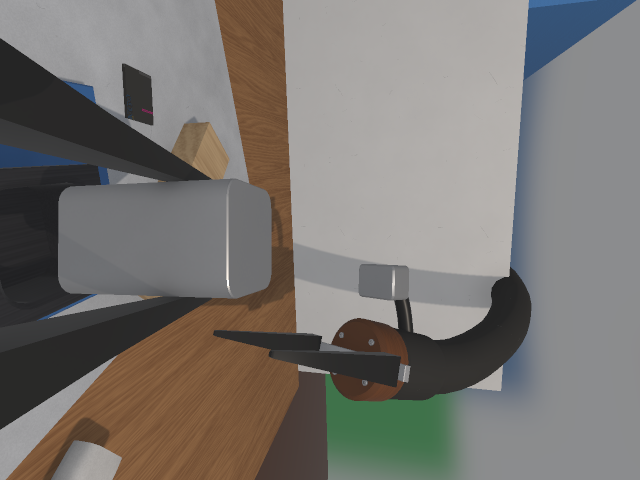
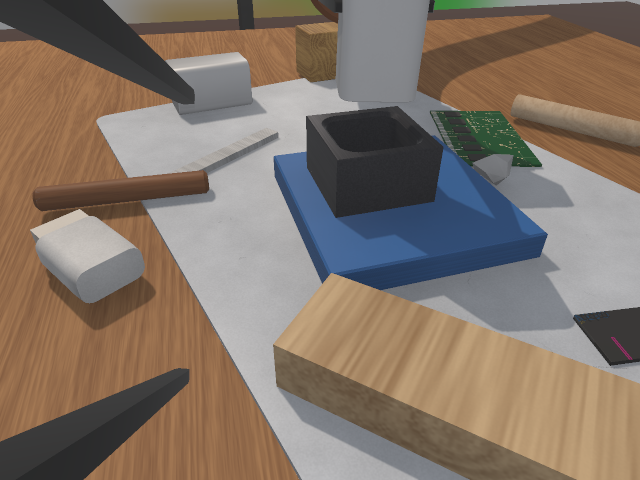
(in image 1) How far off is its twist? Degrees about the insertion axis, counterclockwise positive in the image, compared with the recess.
-14
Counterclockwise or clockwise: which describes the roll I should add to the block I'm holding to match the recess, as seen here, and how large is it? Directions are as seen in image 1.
Counterclockwise, 14°.
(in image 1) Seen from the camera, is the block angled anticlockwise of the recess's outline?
No
